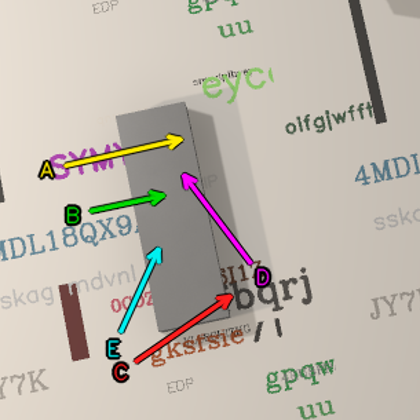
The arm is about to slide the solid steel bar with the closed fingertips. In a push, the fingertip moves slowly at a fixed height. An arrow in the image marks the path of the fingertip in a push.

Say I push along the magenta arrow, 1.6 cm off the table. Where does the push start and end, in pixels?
From [250, 262] to [184, 175]

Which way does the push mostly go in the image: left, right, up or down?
up

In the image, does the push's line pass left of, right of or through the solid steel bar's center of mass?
Right of it

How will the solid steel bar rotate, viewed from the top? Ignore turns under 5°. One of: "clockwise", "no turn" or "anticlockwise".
anticlockwise
